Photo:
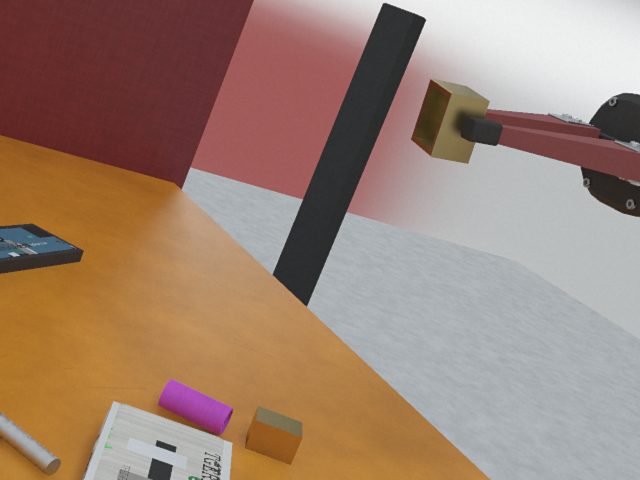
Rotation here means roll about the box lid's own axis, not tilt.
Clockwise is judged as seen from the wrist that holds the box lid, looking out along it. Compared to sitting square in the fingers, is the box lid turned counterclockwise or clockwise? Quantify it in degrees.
4.7 degrees counterclockwise
